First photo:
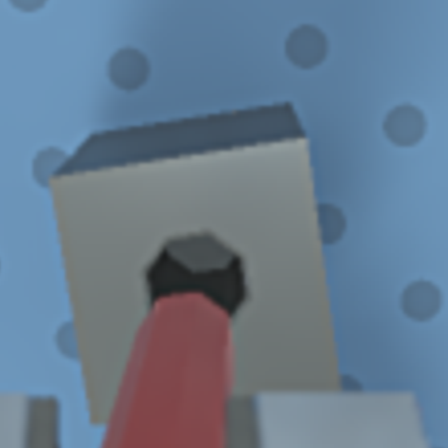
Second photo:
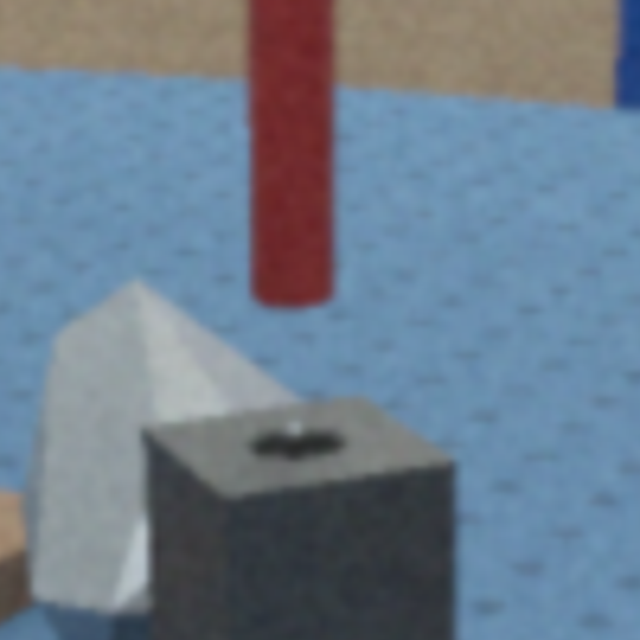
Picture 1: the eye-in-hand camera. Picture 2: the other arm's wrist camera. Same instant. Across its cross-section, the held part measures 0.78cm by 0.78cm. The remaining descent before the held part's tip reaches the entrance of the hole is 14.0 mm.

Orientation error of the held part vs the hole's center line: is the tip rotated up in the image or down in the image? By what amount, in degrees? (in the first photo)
0°
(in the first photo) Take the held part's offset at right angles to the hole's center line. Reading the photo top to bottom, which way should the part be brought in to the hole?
Toward the top
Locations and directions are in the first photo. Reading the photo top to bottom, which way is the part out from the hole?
Toward the bottom
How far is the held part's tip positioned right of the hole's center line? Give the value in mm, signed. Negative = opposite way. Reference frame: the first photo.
-1
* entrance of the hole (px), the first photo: [196, 285]
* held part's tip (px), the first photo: [186, 339]
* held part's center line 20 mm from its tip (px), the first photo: [177, 391]
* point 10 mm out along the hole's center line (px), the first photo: [193, 304]
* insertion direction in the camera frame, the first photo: [0.05, -0.21, 0.98]
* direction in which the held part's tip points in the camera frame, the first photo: [0.06, -0.21, 0.98]
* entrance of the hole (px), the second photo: [296, 442]
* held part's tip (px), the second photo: [293, 299]
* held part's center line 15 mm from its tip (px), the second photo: [292, 150]
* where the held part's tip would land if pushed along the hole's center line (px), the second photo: [296, 435]
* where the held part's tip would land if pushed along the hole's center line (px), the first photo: [190, 309]
